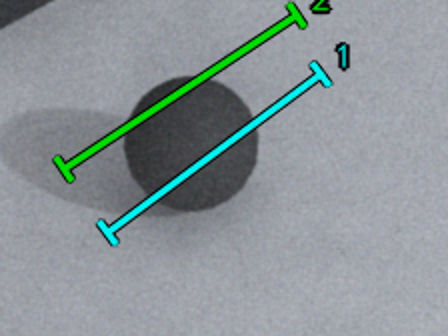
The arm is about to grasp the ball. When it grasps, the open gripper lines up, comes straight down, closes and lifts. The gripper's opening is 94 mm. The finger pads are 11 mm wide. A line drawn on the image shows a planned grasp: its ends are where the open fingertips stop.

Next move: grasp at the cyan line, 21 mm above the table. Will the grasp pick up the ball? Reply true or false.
true
